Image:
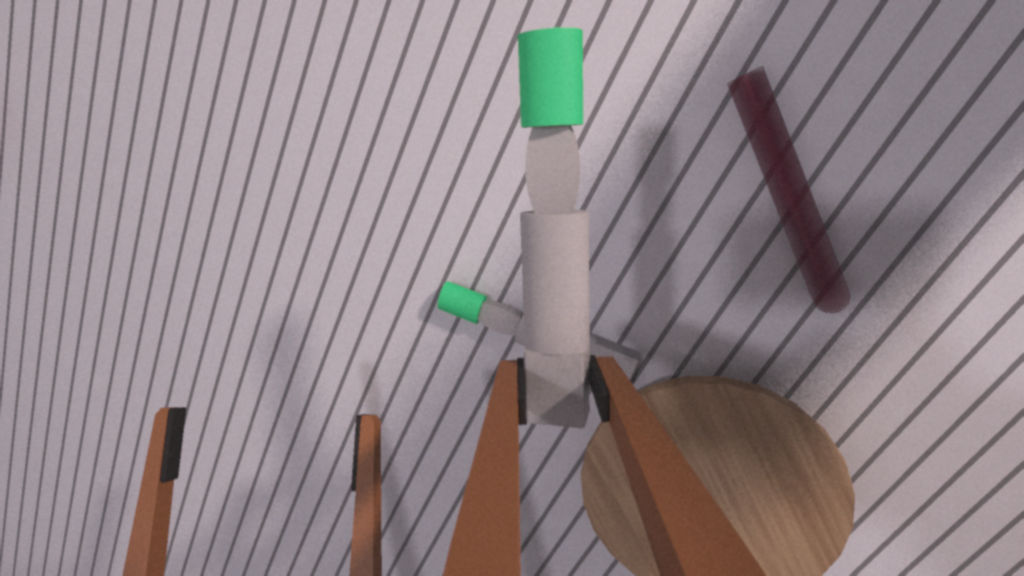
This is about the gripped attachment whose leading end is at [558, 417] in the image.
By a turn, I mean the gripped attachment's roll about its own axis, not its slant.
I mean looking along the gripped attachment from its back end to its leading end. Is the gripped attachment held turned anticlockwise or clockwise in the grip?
Clockwise
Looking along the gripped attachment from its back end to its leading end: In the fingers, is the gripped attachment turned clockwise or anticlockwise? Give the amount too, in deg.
Clockwise, 16°
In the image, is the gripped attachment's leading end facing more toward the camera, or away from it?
Away
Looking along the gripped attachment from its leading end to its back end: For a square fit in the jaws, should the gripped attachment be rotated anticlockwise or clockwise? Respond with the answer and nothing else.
Clockwise
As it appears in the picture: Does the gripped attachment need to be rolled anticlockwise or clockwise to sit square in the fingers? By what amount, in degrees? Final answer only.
Anticlockwise, 16°
